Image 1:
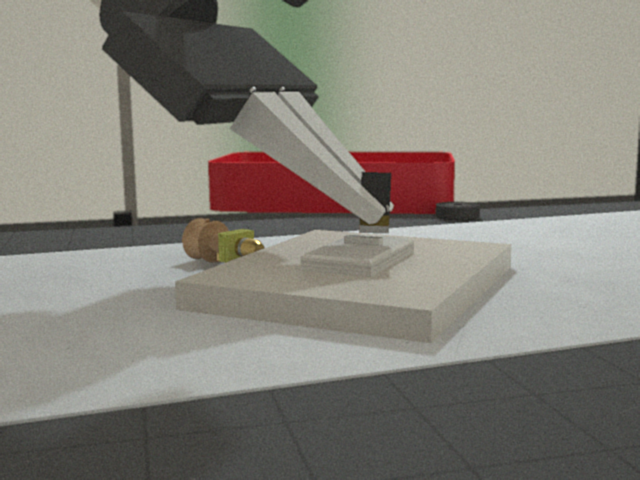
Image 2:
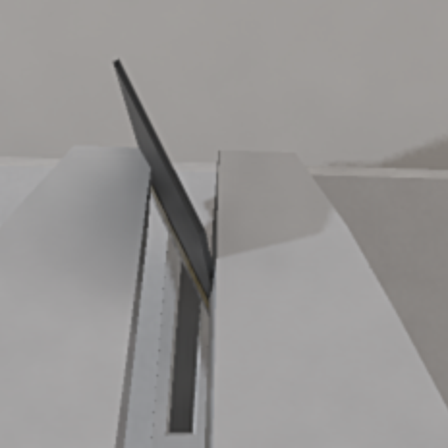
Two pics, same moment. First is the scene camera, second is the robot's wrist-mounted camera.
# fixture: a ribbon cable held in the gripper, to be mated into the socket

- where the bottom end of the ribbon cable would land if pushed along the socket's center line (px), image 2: (189, 274)
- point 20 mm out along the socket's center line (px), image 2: (193, 279)
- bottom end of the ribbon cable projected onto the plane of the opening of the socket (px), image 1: (373, 237)
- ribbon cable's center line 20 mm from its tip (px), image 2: (172, 201)
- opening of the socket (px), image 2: (187, 336)
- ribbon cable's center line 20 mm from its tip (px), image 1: (375, 197)
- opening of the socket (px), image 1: (363, 236)

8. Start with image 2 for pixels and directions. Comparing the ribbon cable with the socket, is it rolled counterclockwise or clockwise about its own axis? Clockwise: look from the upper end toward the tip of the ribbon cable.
counterclockwise

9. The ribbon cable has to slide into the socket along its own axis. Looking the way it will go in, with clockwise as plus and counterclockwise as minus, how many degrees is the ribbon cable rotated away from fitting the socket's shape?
-28.8°

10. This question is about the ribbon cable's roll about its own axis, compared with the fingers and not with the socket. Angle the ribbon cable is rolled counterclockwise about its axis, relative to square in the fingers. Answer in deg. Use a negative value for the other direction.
28.8

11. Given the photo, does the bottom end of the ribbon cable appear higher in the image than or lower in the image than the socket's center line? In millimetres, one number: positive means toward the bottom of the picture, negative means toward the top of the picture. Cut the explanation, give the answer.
-6
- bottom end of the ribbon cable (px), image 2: (190, 267)
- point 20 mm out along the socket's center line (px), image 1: (363, 200)

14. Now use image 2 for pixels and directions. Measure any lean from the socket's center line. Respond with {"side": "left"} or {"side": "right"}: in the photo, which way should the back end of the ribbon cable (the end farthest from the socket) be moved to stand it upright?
{"side": "right"}
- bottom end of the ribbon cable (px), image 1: (373, 233)
